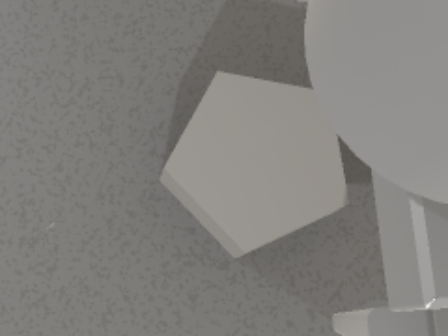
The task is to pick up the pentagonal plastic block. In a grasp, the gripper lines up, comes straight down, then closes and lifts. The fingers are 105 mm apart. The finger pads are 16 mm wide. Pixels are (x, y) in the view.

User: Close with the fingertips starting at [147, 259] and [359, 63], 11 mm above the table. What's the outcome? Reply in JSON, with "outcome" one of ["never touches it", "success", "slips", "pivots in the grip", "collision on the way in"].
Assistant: {"outcome": "success"}
